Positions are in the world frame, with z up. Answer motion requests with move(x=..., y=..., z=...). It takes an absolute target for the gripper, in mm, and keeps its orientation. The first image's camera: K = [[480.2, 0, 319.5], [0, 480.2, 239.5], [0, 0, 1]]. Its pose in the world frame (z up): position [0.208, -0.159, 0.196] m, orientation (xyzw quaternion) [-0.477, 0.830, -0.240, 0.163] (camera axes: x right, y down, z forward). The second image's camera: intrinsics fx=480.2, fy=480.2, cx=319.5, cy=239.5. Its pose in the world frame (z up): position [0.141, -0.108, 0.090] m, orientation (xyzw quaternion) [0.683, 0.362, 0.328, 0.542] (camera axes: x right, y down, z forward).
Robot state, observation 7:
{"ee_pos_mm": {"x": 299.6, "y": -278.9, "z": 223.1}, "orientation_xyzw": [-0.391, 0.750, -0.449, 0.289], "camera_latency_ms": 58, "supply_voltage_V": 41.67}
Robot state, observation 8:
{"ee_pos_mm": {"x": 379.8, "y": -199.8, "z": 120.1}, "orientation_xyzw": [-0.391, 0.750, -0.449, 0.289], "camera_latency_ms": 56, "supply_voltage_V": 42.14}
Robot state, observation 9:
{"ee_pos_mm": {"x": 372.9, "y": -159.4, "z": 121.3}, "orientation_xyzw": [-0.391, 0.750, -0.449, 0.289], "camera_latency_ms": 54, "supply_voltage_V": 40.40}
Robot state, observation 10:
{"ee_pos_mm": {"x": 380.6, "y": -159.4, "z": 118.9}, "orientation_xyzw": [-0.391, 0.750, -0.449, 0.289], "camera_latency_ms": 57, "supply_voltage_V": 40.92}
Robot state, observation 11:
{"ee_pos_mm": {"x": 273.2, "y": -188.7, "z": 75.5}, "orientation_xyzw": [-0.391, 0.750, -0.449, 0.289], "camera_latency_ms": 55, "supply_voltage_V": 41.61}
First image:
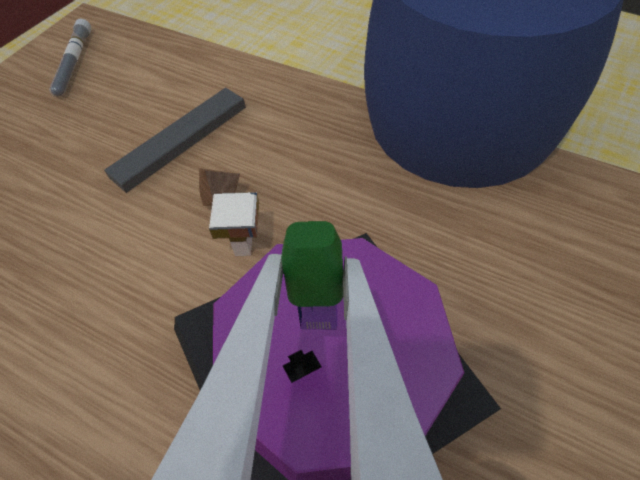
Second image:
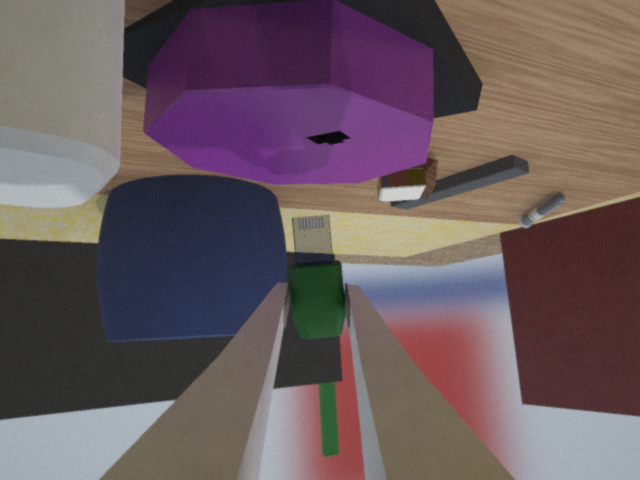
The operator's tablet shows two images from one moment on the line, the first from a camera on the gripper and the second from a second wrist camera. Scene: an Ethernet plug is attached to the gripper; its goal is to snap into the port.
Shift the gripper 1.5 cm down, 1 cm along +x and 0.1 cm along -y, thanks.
move(x=283.2, y=-189.7, z=60.5)
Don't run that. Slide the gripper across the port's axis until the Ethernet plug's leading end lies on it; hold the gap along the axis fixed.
move(x=270.8, y=-181.5, z=76.2)
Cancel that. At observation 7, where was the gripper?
{"x": 299.6, "y": -278.9, "z": 223.1}
